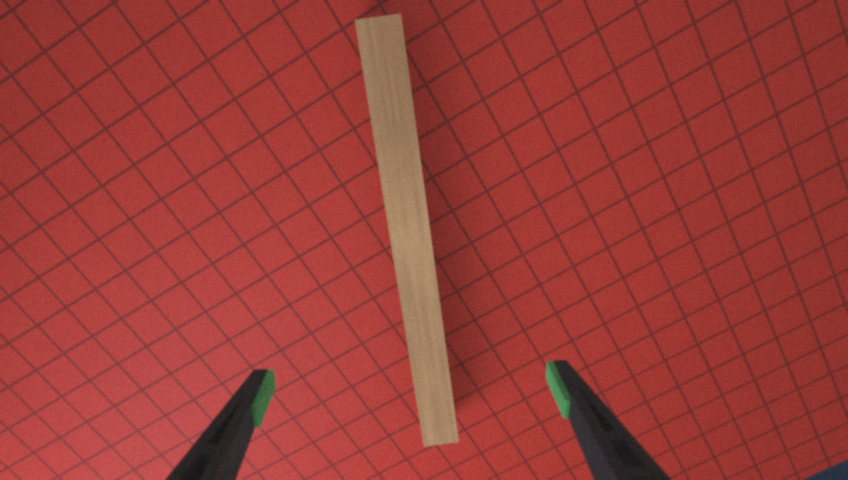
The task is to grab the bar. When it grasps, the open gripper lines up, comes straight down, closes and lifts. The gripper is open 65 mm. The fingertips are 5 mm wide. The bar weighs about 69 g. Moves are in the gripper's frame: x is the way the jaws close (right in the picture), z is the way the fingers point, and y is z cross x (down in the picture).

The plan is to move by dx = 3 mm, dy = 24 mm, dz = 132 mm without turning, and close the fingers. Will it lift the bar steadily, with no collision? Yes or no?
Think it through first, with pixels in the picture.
Open fingertips: [349, 264] and [482, 261]
Their height above the table: 30 mm
Way in: clear.
Between the pads: nothing. They close 5 mm short of it.
Answer: No

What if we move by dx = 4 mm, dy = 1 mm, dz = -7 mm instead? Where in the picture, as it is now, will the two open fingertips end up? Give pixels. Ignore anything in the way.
[287, 398] and [572, 389]

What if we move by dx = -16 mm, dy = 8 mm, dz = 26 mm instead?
[243, 351] and [468, 345]

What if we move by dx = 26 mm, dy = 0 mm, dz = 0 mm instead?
[385, 374] and [653, 366]

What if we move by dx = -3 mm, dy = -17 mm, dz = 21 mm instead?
[275, 278] and [518, 271]

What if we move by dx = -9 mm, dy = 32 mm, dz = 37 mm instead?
[284, 399] and [485, 392]

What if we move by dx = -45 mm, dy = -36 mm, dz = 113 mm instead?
[217, 149] and [375, 146]

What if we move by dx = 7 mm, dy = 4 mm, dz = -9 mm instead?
[300, 415] and [586, 406]

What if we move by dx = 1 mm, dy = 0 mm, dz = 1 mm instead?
[281, 374] and [548, 366]
